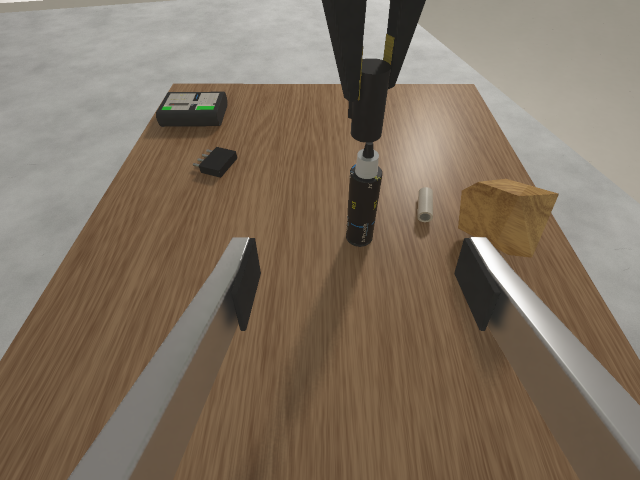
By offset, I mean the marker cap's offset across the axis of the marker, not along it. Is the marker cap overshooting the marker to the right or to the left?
left
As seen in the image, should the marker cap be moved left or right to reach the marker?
Right
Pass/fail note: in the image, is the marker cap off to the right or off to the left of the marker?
Off to the left
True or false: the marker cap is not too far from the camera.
True
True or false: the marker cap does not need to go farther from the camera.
False
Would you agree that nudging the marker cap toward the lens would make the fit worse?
Yes
